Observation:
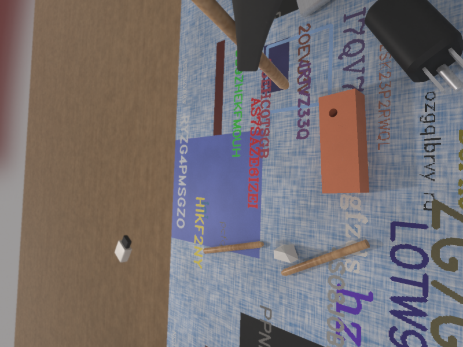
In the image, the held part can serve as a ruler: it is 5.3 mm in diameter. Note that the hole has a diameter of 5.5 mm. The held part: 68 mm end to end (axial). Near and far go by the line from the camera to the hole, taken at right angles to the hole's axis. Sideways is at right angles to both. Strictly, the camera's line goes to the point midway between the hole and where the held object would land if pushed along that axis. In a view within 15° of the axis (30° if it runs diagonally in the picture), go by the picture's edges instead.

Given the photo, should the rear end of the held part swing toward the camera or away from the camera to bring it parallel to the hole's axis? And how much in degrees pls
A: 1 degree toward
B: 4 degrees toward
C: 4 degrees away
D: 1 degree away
C

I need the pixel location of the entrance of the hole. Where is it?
[333, 112]

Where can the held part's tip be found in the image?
[285, 86]

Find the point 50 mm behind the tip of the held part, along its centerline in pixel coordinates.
[229, 27]

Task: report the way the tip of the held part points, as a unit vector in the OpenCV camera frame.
[0.54, 0.18, 0.82]

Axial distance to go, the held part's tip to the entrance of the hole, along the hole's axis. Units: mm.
58.0 mm

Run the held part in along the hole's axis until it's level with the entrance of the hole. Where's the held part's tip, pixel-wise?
[335, 110]
